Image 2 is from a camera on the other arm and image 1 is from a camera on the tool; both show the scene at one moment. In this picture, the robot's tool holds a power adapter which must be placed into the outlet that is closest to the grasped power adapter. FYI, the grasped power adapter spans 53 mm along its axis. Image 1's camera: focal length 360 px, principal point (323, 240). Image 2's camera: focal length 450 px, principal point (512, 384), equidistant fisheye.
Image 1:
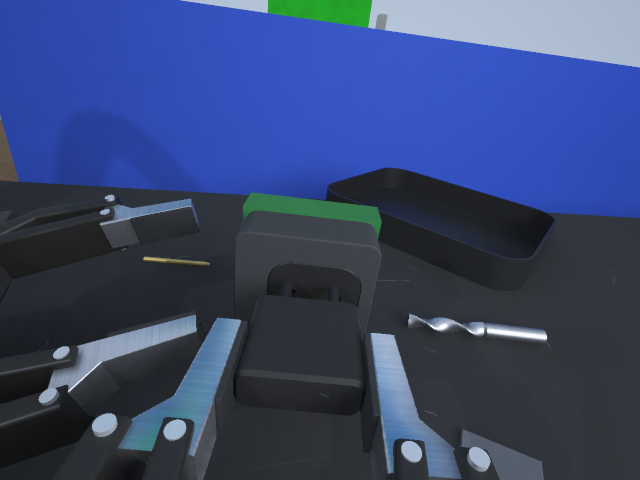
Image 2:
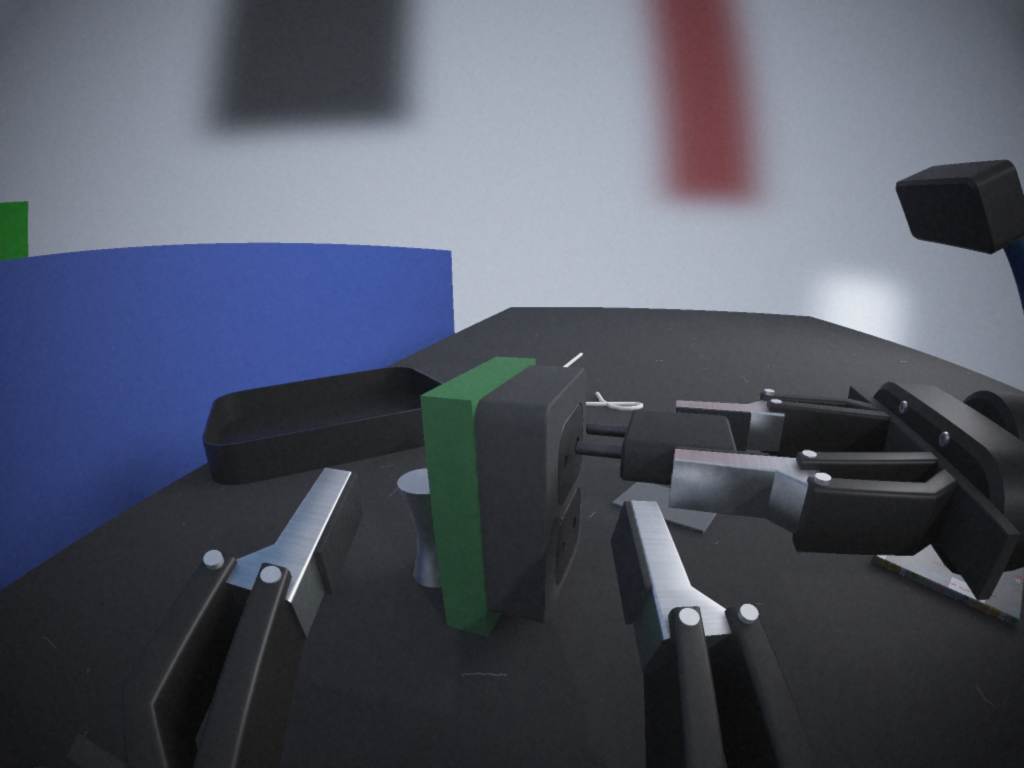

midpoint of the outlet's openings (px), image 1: (313, 296)
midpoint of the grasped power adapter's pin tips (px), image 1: (310, 287)
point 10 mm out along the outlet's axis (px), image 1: (311, 311)
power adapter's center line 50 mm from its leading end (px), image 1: (299, 386)
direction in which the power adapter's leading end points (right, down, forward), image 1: [0.03, -0.46, 0.89]
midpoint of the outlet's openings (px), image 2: (571, 452)
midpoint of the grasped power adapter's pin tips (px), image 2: (581, 437)
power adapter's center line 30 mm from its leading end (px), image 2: (665, 445)
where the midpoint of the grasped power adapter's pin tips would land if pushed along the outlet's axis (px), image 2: (571, 436)
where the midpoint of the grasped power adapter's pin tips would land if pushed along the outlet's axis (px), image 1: (310, 282)

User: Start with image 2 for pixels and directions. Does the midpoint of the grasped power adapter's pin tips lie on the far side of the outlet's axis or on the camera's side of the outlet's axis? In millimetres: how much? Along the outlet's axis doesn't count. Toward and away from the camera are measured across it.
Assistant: camera's side, 4.4 mm

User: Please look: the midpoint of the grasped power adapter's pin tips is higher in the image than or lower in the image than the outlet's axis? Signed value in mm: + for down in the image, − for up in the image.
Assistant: -5.9

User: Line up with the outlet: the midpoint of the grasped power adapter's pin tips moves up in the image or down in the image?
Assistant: down

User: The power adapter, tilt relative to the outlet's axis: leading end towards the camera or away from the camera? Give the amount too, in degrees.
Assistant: 0 degrees

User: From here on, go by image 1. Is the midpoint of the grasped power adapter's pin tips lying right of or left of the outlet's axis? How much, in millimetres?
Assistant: left, 1.6 mm

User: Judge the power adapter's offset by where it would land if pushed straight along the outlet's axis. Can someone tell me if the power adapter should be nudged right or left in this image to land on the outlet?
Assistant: It should be nudged right.
